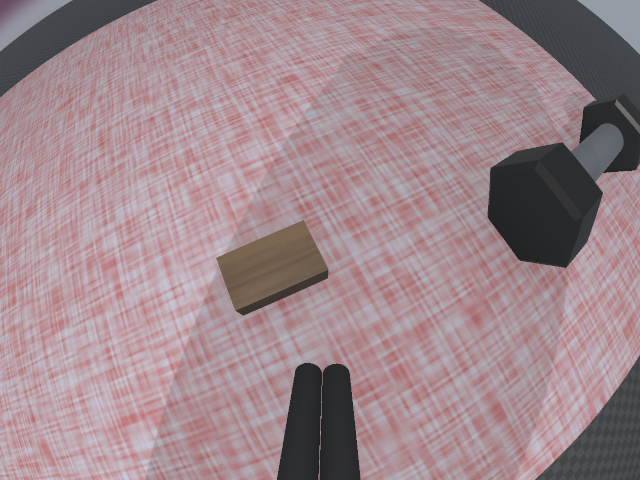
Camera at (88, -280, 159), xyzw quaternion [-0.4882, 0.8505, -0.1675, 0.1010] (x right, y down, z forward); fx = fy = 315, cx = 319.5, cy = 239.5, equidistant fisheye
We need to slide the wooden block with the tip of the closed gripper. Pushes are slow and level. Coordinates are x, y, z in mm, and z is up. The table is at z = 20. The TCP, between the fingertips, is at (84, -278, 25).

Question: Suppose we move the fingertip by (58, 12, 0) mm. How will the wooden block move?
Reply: It slides, and turns clockwise by about 50° (seen from above).
